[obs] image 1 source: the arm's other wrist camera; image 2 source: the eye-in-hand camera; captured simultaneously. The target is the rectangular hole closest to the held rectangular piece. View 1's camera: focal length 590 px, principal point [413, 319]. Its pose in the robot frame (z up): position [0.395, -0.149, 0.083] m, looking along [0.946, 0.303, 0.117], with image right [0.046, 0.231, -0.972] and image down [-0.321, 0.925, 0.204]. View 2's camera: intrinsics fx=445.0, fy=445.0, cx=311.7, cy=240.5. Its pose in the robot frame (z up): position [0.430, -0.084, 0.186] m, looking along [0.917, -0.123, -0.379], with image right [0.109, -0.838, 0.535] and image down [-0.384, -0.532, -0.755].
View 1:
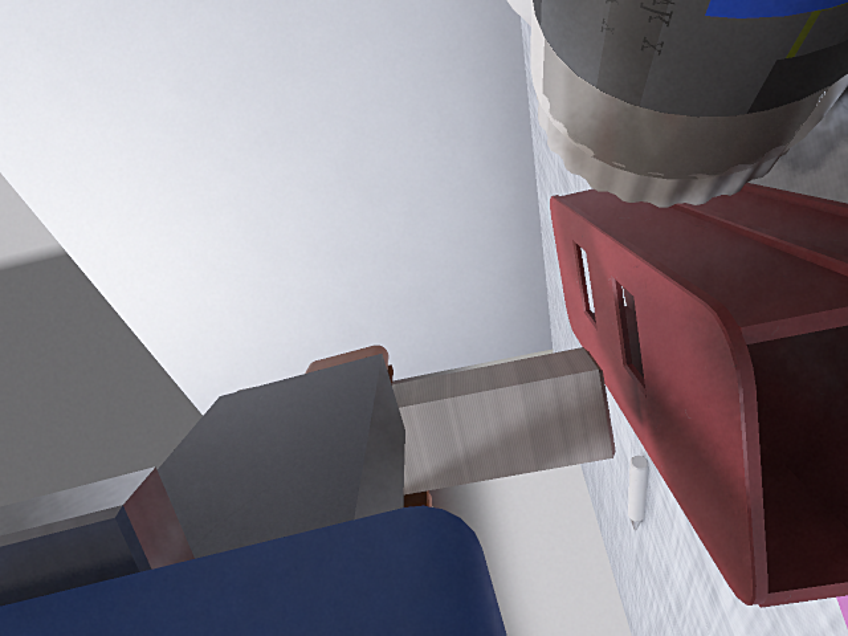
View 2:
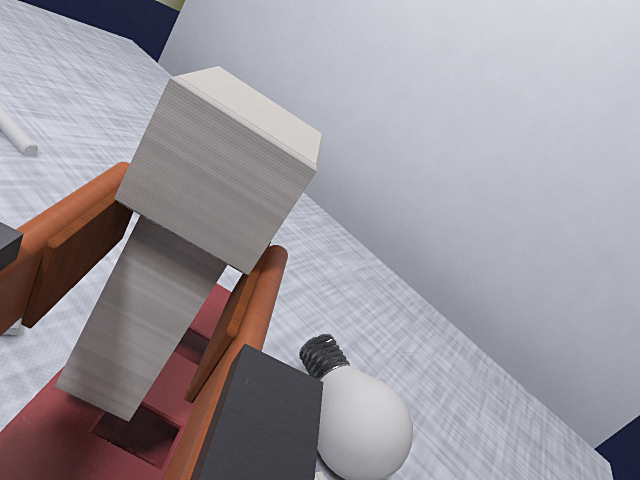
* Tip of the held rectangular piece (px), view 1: [602, 399]
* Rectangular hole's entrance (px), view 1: [628, 334]
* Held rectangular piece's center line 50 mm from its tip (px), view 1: [421, 433]
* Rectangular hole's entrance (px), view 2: [139, 427]
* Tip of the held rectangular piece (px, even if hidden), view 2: [104, 386]
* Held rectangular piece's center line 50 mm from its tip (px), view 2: [166, 277]
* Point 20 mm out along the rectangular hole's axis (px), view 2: [163, 391]
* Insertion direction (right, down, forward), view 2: [-0.54, 0.75, 0.38]
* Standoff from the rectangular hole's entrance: 8.9 mm
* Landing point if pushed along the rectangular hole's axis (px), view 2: [95, 402]
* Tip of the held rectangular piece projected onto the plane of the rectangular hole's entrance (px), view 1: [635, 393]
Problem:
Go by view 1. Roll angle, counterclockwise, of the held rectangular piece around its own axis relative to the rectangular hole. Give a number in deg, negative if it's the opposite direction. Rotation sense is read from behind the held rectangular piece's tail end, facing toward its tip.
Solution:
4
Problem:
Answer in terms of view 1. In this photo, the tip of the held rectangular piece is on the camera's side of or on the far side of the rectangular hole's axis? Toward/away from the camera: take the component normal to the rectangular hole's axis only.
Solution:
Far side
